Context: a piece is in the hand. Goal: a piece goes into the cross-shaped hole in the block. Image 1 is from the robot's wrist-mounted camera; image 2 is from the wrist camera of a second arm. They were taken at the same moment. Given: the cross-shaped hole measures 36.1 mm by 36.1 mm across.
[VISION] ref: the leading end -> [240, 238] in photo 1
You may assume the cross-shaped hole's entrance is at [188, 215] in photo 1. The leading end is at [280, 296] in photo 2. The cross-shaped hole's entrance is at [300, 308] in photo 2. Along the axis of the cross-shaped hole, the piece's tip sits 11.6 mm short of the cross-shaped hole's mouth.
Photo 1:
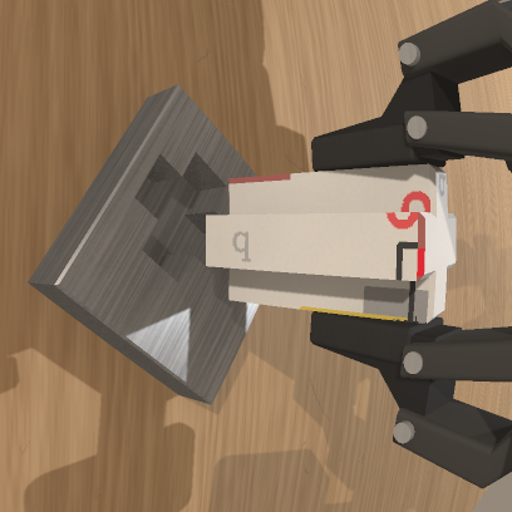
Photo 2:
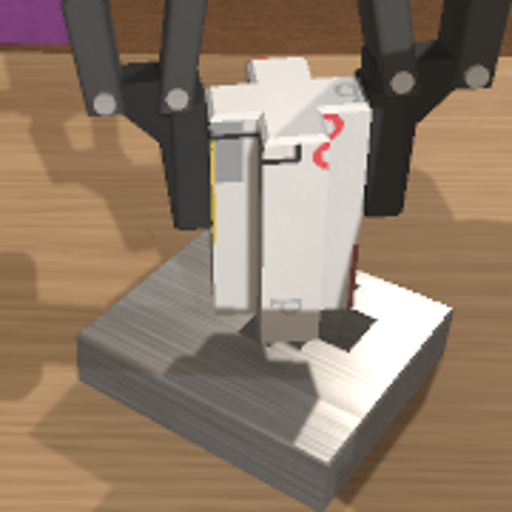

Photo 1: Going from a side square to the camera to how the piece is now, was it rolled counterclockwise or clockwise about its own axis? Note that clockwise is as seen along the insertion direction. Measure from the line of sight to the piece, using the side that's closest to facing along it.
counterclockwise
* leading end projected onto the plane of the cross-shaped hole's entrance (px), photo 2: [276, 332]
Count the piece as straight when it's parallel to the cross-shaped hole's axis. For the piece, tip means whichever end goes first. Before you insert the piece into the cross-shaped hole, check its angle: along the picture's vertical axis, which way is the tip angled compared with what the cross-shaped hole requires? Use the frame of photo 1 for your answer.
Up
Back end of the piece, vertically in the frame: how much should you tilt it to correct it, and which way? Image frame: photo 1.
4°, up
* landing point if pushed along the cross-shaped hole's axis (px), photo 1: [211, 240]
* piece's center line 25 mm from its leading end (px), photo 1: [317, 240]
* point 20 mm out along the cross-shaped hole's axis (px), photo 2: [307, 246]
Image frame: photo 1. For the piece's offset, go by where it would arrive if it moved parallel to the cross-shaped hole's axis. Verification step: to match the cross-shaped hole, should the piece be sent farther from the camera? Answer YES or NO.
NO
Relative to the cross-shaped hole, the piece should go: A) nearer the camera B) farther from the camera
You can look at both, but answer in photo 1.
A
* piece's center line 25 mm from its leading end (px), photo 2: [282, 218]
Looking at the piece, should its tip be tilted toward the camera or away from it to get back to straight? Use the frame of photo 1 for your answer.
away
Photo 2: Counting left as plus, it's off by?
5.3 mm
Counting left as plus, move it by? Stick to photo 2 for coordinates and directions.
-5.3 mm
